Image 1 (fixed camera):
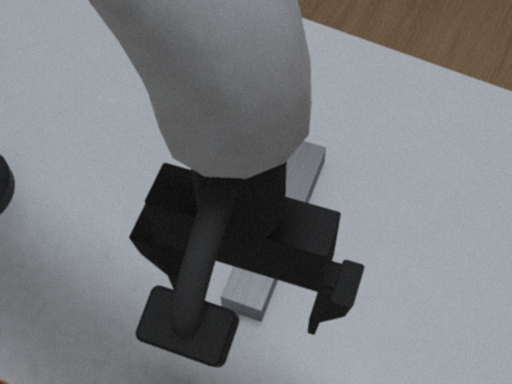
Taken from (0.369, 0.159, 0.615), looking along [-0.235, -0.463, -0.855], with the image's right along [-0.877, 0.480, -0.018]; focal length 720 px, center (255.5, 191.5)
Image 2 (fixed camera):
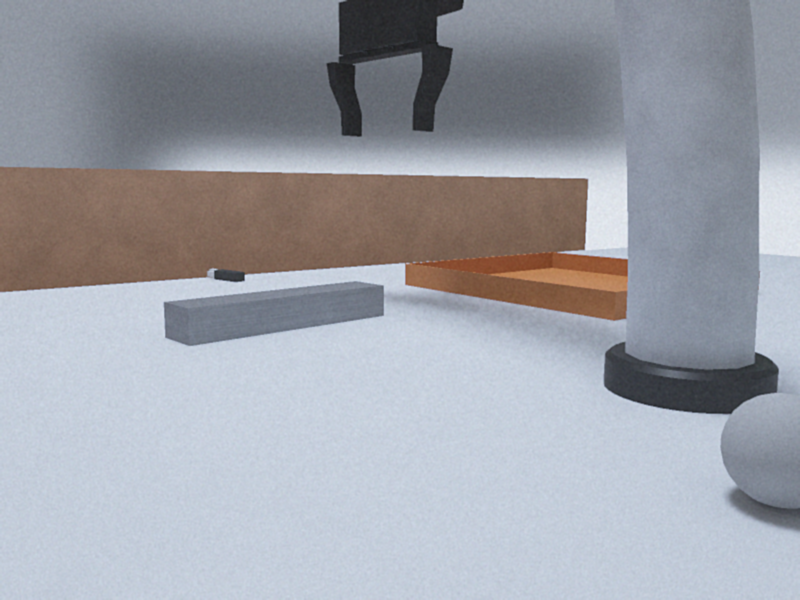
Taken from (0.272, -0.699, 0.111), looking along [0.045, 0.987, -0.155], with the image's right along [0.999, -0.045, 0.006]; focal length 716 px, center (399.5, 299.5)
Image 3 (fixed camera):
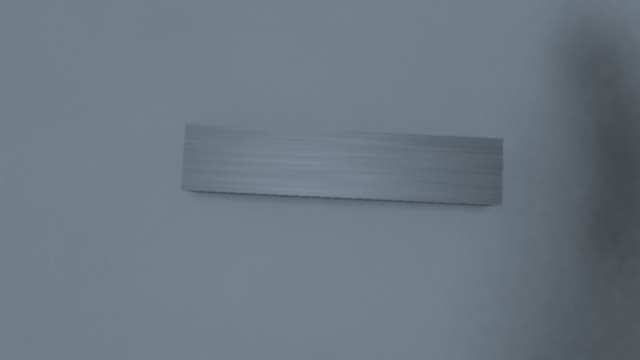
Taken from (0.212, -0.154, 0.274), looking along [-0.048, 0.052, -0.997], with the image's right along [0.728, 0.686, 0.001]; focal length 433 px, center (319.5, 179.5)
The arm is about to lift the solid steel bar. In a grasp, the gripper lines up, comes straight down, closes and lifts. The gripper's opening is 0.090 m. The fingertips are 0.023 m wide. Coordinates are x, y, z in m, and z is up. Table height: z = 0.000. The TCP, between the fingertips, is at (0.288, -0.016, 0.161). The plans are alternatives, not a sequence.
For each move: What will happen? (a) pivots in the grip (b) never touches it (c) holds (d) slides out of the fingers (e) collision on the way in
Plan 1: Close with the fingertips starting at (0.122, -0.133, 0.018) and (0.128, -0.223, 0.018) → d
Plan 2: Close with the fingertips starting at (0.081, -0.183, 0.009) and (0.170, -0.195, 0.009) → d
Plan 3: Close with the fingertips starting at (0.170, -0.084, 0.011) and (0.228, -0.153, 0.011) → c
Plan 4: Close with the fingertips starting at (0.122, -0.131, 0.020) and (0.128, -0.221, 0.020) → d
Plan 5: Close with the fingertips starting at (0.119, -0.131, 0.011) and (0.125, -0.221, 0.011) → d
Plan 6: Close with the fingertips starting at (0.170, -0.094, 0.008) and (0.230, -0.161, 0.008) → c
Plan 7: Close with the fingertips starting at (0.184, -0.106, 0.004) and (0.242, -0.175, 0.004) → c
